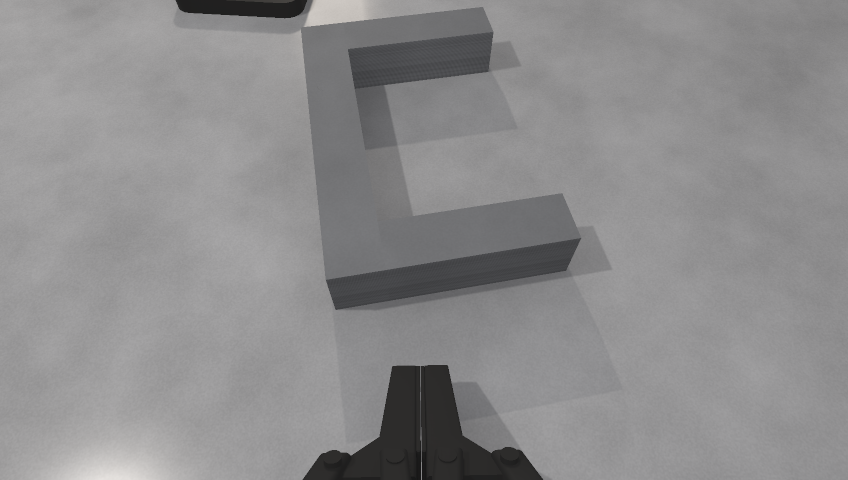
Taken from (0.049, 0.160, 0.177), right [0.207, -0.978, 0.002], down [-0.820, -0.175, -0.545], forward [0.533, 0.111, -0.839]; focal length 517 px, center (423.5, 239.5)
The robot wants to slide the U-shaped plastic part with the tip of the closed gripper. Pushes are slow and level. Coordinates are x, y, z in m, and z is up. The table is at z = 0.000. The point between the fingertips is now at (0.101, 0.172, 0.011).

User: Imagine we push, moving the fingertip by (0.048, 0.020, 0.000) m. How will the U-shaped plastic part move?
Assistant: It slides along with almost no turn.

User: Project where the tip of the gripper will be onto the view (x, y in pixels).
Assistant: (394, 248)

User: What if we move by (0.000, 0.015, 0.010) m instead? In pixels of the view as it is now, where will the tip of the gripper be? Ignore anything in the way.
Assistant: (374, 361)

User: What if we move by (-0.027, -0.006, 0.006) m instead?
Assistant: (419, 468)
